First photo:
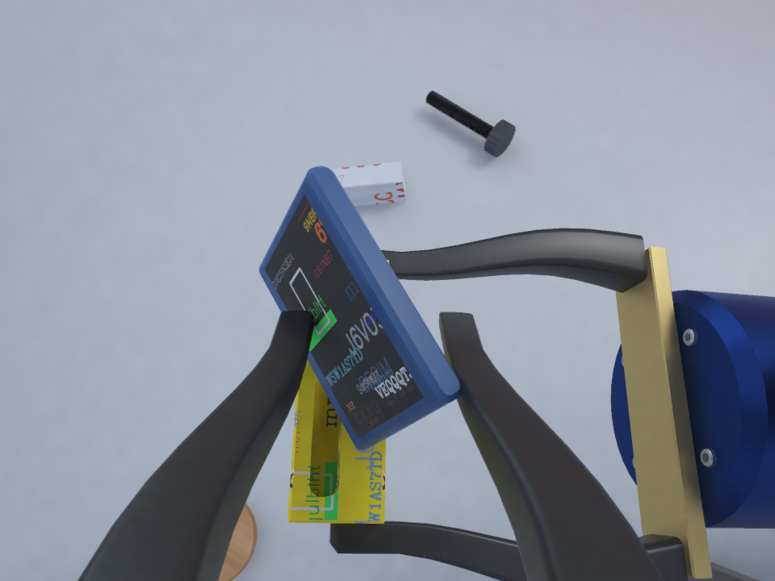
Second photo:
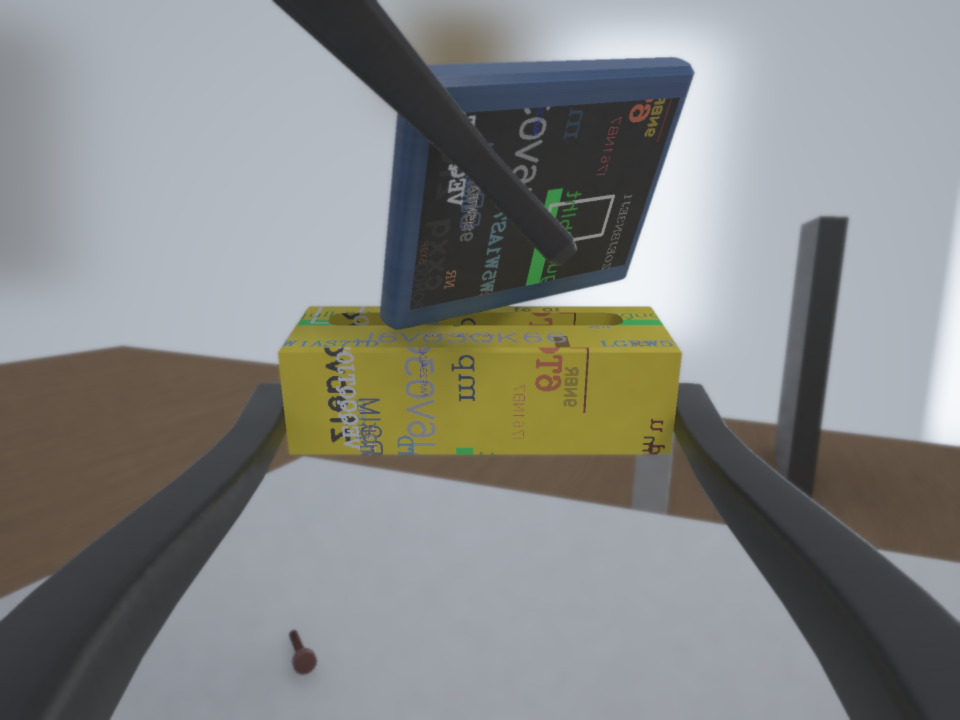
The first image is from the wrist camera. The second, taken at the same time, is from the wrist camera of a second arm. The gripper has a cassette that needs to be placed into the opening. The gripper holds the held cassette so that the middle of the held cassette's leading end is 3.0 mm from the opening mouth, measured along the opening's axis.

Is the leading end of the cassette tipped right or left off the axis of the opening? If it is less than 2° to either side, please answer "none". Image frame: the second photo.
Left
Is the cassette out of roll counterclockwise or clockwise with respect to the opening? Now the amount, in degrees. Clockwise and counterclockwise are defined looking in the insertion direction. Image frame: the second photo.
Counterclockwise, 32°
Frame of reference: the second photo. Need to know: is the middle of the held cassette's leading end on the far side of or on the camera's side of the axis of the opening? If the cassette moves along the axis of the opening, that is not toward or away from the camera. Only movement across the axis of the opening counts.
Far side
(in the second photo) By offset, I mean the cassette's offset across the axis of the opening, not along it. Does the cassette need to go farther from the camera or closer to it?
Closer to the camera, by 4.3 mm.
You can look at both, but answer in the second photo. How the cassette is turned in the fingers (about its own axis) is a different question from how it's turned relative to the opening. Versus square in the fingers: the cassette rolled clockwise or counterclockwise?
Counterclockwise
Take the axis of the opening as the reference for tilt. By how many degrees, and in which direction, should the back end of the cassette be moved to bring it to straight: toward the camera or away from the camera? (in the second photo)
16°, away from the camera
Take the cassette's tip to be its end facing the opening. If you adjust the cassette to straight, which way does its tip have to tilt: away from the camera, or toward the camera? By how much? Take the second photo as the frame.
Toward the camera, 16 degrees
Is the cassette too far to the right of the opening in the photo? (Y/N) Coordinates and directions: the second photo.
Y
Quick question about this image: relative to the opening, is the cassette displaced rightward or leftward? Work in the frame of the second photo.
It's displaced rightward.
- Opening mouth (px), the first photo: [329, 382]
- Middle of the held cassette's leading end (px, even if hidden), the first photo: [315, 352]
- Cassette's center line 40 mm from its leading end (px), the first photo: [375, 285]
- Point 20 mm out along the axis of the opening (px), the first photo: [332, 368]
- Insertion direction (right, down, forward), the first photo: [-0.13, 0.32, 0.94]
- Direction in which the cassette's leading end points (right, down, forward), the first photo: [-0.41, 0.43, 0.81]
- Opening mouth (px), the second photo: [475, 318]
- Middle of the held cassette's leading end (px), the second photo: [512, 297]
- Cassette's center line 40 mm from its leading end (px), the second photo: [557, 94]
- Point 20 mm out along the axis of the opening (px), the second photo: [475, 214]
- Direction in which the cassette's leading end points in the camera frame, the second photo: [-0.15, 0.76, 0.63]
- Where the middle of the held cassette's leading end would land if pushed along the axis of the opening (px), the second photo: [511, 311]
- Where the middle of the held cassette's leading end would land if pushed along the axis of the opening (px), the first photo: [314, 355]
